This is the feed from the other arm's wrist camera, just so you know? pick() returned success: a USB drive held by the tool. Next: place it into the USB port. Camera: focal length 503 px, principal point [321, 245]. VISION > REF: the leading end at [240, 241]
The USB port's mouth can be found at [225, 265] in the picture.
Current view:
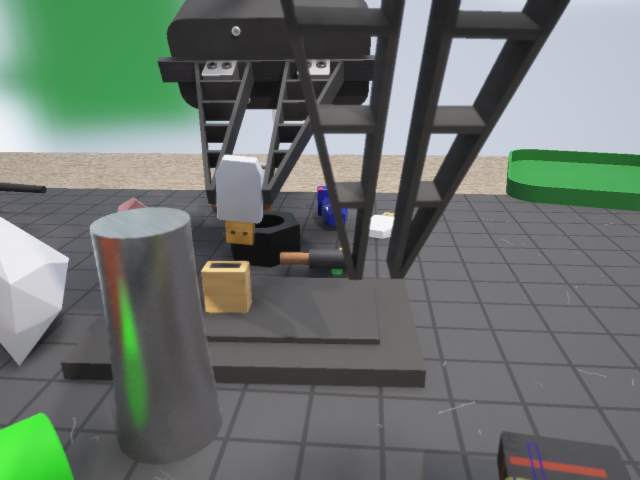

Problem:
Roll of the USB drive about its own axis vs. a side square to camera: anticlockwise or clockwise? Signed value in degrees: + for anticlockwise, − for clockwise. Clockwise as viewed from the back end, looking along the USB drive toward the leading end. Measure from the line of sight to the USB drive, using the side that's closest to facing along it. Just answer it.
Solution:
-11.2
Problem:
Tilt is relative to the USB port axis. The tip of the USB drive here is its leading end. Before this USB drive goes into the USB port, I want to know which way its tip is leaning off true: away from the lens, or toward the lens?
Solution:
Away from the lens
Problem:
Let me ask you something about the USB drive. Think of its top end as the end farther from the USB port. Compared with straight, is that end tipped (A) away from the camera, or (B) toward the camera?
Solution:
B
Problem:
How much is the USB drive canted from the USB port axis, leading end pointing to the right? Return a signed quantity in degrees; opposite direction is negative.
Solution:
-3.1
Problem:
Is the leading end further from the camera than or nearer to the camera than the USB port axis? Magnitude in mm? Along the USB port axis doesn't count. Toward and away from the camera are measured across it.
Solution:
13 mm further
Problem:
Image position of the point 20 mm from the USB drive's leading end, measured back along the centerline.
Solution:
[240, 201]
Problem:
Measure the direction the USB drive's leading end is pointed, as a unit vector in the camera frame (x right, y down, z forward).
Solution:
[-0.08, 0.85, 0.52]
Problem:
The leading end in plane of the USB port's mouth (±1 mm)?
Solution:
no
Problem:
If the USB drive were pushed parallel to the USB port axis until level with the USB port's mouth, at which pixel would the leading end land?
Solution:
[241, 252]
